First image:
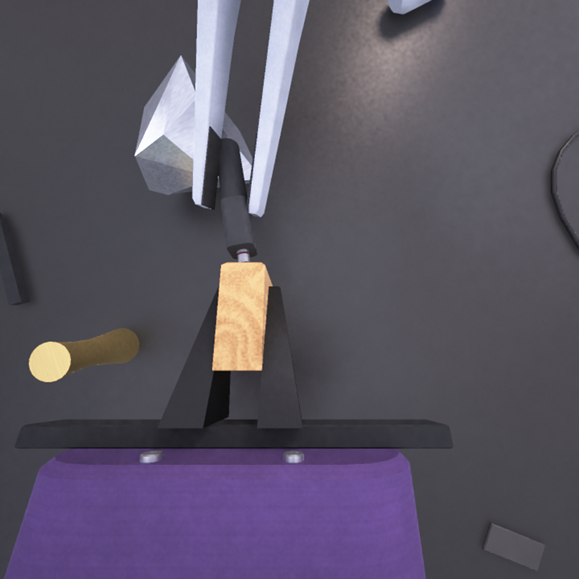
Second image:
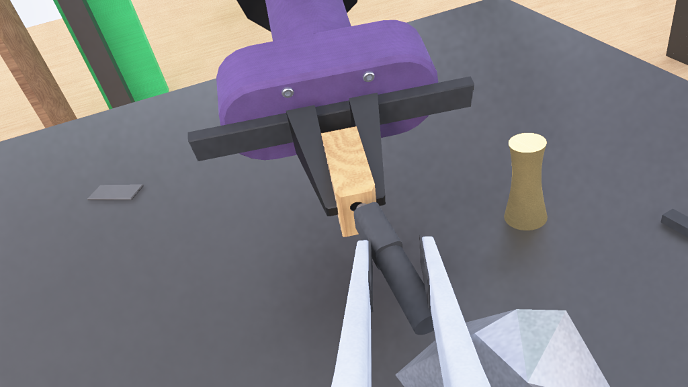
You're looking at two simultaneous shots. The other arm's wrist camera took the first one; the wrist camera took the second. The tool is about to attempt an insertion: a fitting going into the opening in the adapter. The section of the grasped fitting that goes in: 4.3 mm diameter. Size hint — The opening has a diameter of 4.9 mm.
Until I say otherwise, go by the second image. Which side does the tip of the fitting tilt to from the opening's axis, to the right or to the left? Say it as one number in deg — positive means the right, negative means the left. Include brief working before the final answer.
Tip at (361, 207)
50 mm back along its center line: (426, 320)
If it were straight, that would be at (396, 330)
The difference has a component of 32.7 px to the right
At about 3.38 px/mm, that's 32.7 / 3.38 = 9.7 mm
Its rear end leans asin(9.7 / 50) = 11° that way, so its tip points to the left
So: -11
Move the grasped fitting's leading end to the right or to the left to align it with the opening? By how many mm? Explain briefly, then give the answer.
Tip at (361, 207), opening at (356, 206)
Gap along the axis ≈ 1.7 mm
Pushed straight in, it lands at (360, 204)
Its miss has a component of 4.4 px to the right
Scale that way ≈ 2.75 px/mm
Offset = 4.4 / 2.75 = 1.6 mm
So: Left, 1.6 mm
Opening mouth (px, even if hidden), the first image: (249, 269)
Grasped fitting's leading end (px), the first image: (244, 263)
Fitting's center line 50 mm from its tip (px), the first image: (227, 151)
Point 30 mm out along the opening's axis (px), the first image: (253, 197)
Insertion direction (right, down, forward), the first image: [0.00, 0.97, -0.26]
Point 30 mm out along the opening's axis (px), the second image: (375, 273)
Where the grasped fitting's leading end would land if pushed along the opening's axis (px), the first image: (244, 268)
